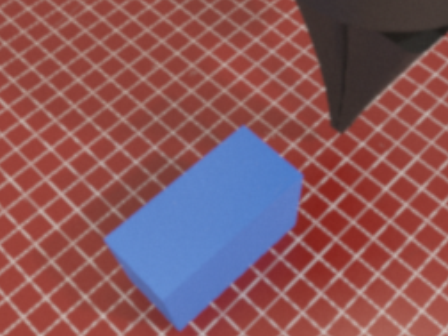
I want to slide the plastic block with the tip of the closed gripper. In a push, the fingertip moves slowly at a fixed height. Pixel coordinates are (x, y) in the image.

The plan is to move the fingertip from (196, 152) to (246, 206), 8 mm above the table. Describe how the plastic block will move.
It slides, and turns clockwise by about 35° (seen from above).
